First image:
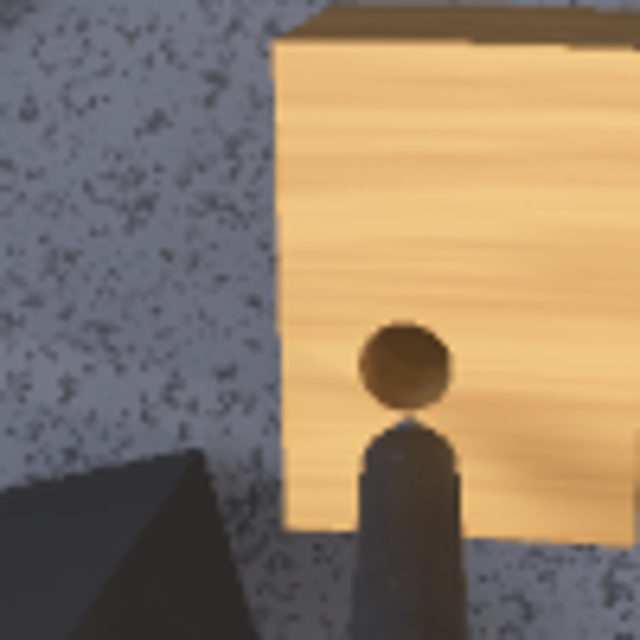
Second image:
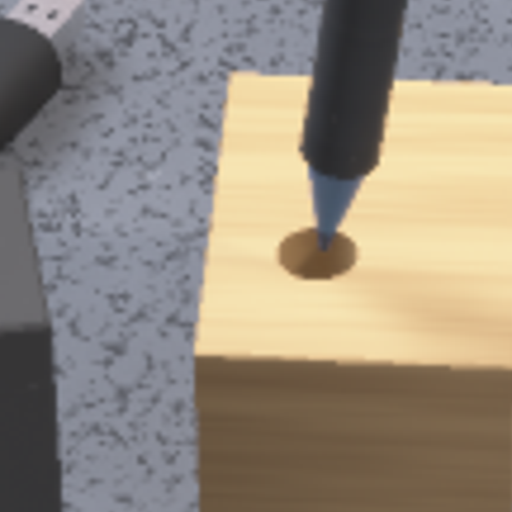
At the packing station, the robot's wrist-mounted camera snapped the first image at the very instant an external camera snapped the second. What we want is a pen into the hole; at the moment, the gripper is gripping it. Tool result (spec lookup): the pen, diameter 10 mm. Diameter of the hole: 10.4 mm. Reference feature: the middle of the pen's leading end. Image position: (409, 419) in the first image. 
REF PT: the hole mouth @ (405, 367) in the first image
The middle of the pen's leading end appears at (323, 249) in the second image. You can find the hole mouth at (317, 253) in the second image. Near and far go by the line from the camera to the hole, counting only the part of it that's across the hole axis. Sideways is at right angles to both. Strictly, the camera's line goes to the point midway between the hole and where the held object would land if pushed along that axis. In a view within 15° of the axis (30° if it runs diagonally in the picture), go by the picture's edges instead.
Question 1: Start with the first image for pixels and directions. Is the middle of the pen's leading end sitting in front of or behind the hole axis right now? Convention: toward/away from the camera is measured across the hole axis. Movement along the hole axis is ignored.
Behind
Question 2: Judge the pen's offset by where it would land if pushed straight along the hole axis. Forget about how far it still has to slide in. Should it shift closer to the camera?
Yes
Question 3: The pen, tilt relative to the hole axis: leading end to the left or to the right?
Left
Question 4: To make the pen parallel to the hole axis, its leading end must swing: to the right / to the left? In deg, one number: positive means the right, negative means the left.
+7
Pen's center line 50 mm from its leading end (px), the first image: (409, 609)
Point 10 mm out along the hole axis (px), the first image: (392, 394)
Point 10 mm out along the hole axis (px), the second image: (316, 192)
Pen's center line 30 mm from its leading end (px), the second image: (355, 62)
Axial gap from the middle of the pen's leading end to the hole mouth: 4.5 mm
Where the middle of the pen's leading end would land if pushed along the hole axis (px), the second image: (323, 277)
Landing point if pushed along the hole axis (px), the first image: (415, 406)
